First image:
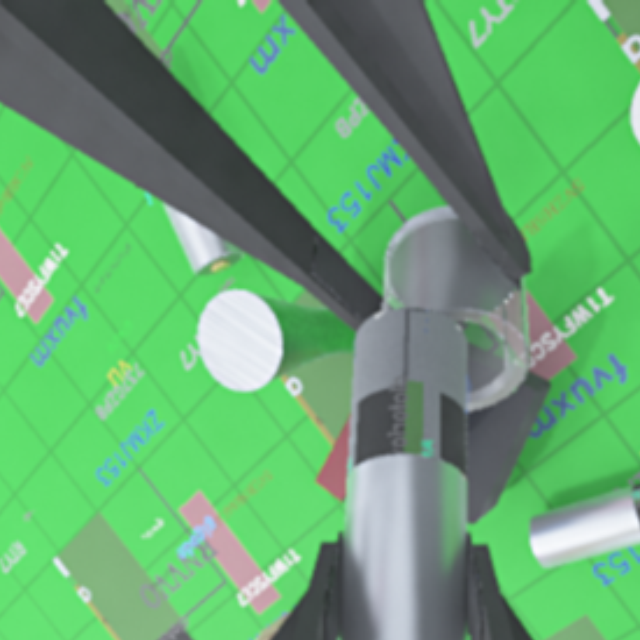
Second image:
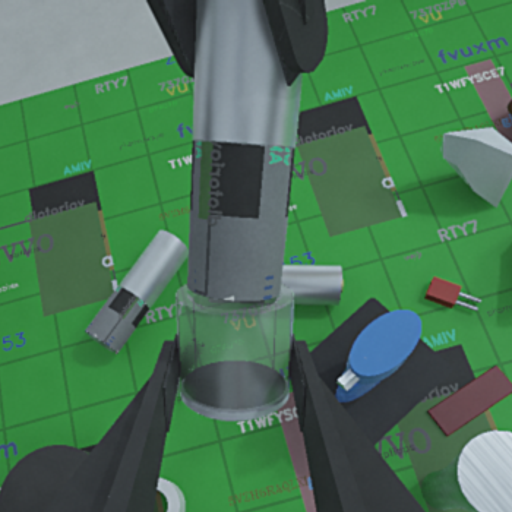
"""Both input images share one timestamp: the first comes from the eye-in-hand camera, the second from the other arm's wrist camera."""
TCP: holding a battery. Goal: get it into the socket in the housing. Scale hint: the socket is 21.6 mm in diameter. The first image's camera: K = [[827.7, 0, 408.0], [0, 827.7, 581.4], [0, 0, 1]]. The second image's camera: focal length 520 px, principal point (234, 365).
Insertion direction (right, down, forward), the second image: [0.00, 0.89, 0.45]
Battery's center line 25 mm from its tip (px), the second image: (241, 172)
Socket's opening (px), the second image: (234, 292)
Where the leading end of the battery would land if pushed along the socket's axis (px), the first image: (411, 320)
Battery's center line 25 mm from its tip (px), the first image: (407, 458)
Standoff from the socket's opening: 5.7 mm
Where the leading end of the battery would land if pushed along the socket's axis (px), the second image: (233, 313)
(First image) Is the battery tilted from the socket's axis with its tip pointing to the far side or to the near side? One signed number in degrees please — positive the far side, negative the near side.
-6
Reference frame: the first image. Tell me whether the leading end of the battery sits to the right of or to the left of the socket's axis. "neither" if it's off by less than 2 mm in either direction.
Left
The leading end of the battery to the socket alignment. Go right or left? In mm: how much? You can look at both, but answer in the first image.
8.7 mm right
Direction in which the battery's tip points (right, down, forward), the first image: [0.02, -0.93, 0.37]
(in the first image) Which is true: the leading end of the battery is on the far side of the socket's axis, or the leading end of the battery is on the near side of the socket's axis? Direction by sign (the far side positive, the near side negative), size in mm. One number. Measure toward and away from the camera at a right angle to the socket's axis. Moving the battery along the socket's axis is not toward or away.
-12.4
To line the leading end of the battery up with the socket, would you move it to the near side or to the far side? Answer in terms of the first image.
Far side
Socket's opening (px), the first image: (455, 365)
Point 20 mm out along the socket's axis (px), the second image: (234, 212)
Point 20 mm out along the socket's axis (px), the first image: (456, 444)
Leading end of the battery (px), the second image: (233, 290)
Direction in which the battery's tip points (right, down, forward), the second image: [-0.07, 0.92, 0.38]
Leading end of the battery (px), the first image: (411, 343)
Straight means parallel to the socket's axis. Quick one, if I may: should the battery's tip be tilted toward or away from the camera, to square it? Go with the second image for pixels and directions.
Away
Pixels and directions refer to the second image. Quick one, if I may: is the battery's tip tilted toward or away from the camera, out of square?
Toward
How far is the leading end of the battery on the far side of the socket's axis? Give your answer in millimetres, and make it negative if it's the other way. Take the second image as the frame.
-15.1
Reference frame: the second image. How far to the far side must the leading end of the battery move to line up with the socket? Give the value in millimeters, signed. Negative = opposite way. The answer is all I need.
+15.1
